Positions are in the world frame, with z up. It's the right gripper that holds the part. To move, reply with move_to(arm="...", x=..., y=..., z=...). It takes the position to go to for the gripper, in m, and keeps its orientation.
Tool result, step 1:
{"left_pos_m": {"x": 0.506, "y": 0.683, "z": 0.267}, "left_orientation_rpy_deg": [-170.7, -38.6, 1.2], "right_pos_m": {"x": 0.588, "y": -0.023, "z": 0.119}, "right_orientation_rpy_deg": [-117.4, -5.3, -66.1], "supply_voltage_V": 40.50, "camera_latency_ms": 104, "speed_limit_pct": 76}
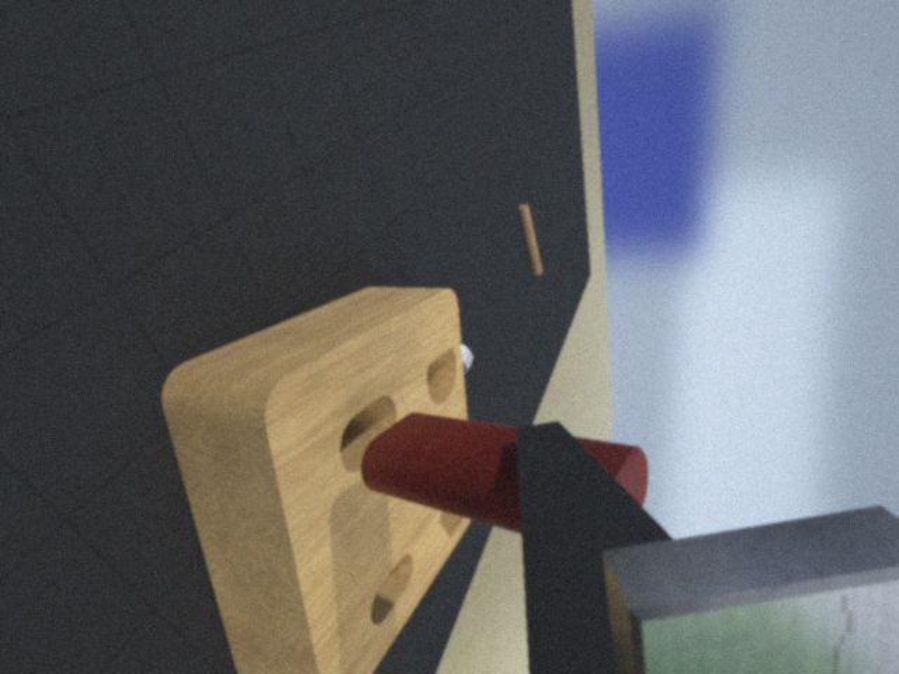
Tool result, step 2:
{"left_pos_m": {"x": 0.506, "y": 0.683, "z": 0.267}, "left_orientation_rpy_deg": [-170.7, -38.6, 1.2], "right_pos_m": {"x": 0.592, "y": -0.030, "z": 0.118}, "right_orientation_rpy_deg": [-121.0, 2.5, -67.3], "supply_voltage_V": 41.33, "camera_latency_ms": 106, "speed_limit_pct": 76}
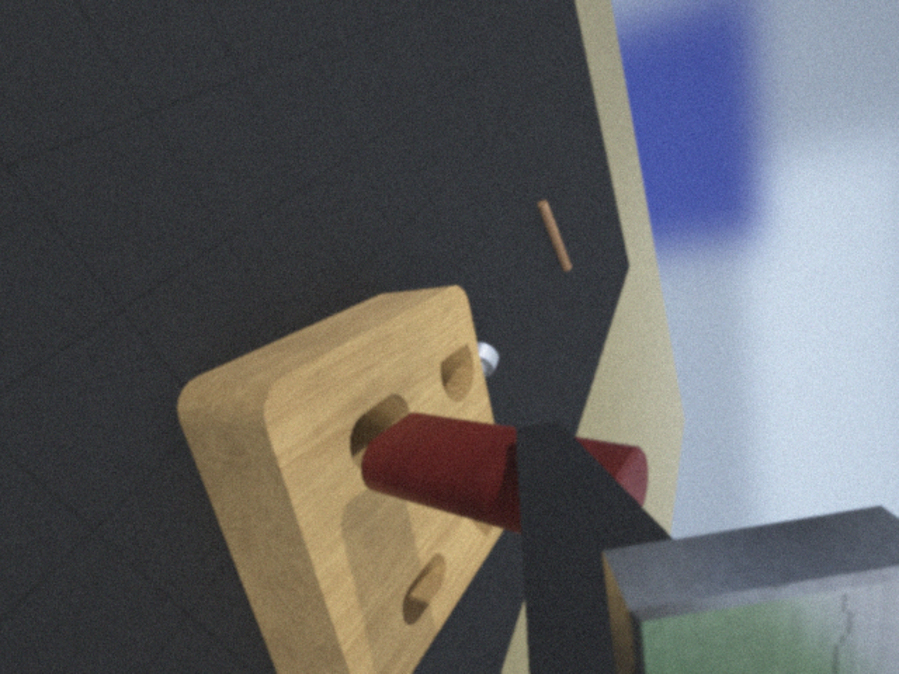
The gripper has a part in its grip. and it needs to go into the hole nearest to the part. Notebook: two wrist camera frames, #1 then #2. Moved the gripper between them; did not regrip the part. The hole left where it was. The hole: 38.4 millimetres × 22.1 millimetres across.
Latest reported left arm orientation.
[-170.7, -38.6, 1.2]
